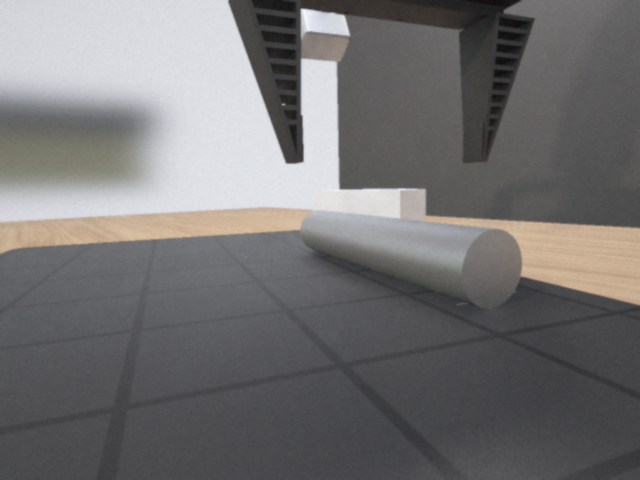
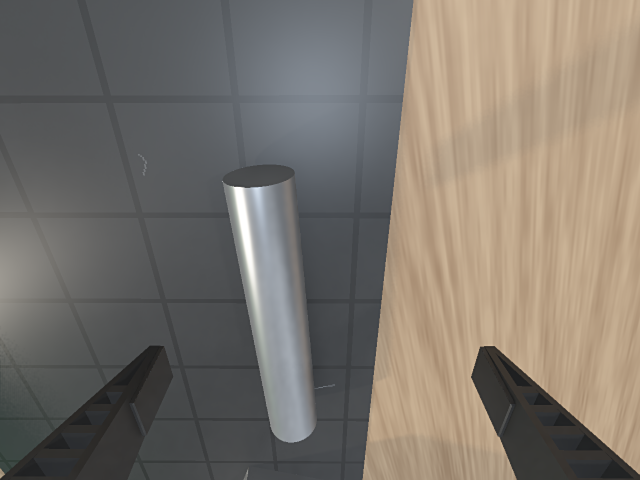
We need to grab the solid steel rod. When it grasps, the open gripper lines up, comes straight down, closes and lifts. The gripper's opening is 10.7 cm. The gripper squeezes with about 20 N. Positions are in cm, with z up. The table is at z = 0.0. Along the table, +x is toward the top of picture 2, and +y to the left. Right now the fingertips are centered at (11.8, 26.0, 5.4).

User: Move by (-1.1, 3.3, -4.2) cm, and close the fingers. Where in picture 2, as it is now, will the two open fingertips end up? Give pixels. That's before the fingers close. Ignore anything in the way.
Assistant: (138, 307) and (365, 308)

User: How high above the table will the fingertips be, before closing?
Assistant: 1.2 cm

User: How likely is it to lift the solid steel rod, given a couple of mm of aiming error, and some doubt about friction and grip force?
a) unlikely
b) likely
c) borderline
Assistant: b

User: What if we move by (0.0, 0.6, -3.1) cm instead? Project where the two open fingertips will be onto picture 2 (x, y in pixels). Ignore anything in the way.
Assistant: (182, 305) and (433, 305)

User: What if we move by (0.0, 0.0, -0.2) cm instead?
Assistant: (171, 357) and (473, 357)

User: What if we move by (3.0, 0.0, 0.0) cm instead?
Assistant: (149, 293) and (495, 293)

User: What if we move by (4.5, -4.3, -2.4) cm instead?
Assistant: (293, 216) and (601, 216)

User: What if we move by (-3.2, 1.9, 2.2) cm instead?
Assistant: (108, 477) and (423, 478)

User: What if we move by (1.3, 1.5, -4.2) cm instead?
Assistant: (166, 266) and (410, 266)

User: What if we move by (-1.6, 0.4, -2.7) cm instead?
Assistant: (192, 338) and (435, 339)

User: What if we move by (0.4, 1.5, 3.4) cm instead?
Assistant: (58, 453) and (469, 454)
